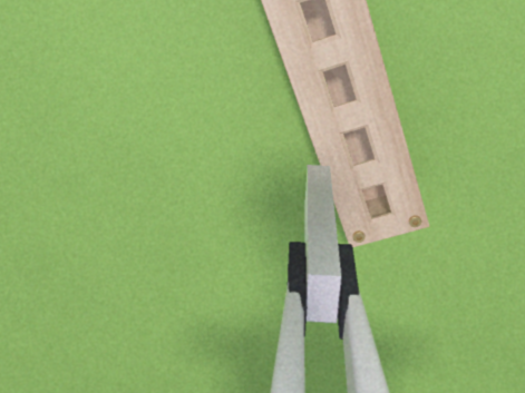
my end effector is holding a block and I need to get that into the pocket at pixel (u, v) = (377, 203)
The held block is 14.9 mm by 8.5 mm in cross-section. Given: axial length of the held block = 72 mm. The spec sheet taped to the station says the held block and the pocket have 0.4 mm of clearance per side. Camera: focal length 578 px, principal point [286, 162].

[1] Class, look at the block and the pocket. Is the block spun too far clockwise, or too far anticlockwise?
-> clockwise
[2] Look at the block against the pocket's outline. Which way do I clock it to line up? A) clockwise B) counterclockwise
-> B
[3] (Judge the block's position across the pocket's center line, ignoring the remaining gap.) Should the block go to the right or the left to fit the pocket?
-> It should go to the right.
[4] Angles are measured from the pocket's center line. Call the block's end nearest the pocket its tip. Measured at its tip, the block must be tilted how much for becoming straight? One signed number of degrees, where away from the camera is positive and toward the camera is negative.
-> -4°
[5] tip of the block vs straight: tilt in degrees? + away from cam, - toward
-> +4°
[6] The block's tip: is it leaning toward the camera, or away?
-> away
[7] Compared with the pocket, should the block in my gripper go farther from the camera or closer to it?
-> It should go farther from the camera.
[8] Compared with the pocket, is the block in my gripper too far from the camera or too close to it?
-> It's too close to the camera.
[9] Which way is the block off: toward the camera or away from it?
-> Toward the camera, 28.4 mm.
